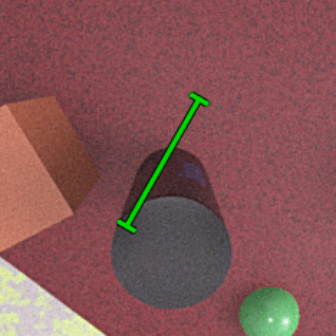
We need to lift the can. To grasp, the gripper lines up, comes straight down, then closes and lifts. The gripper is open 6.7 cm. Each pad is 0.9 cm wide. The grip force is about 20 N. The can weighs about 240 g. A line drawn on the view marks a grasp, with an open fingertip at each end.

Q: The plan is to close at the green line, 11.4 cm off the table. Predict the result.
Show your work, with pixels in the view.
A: Open fingertips: (126, 226) and (199, 99)
Way in: a finger hits the can at (129, 244).
Answer: A finger hits the can on the way in.
